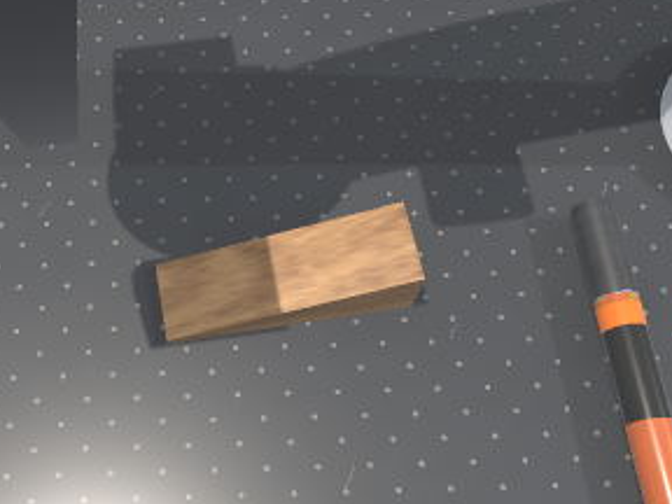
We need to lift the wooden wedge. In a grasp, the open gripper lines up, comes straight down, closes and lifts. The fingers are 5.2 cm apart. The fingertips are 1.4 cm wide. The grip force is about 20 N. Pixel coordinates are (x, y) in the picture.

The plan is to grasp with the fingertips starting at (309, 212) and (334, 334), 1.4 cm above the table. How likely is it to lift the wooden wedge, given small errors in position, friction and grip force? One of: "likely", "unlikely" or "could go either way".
likely
